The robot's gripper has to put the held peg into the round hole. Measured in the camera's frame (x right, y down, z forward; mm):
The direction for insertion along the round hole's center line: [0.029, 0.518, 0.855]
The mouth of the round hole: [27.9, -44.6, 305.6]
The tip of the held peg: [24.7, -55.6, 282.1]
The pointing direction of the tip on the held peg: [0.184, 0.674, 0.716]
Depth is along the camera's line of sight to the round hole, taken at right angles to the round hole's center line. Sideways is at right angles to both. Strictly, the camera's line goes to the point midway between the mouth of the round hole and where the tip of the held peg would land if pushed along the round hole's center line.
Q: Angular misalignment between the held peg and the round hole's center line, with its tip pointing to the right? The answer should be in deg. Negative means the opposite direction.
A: 10
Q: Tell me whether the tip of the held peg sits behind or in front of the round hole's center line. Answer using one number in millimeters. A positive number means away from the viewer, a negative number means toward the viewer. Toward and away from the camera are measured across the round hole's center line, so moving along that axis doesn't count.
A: -3.1
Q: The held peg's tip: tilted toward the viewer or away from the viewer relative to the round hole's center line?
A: toward
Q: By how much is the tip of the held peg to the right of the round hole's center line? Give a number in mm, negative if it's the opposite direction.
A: -2.1
